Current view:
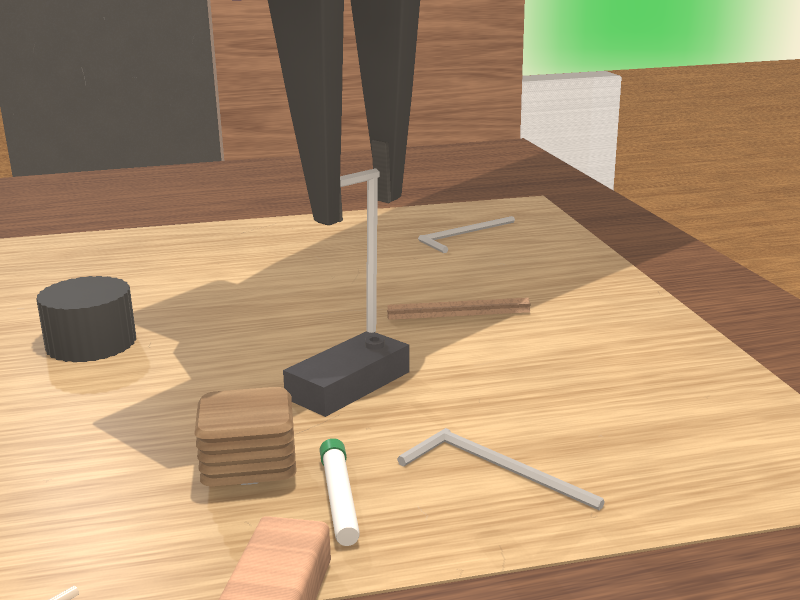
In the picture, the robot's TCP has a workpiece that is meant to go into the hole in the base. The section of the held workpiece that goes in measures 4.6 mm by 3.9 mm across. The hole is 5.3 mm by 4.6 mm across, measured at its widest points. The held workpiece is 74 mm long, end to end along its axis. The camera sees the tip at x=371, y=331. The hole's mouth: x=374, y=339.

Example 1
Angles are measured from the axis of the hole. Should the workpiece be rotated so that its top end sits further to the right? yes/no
no
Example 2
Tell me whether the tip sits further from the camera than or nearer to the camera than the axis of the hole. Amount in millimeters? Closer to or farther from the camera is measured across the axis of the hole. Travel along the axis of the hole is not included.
2 mm further
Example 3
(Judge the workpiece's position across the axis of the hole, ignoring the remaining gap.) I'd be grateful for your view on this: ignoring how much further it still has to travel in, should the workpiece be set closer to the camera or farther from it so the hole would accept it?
closer
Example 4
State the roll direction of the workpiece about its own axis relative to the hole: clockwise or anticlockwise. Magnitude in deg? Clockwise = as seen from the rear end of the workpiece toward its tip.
Can't tell exactly from this view: somewhere between 37.0° clockwise and 9.0° anticlockwise. A closer look or another angle would help.
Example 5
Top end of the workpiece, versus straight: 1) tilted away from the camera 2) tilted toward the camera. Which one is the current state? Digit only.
1
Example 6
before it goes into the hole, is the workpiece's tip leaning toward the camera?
yes
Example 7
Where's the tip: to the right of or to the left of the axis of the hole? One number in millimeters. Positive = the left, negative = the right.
1
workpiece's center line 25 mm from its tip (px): x=371, y=278
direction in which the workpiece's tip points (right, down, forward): [-0.02, 0.94, 0.35]
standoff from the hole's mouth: 3 mm
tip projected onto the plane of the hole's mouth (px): x=371, y=337
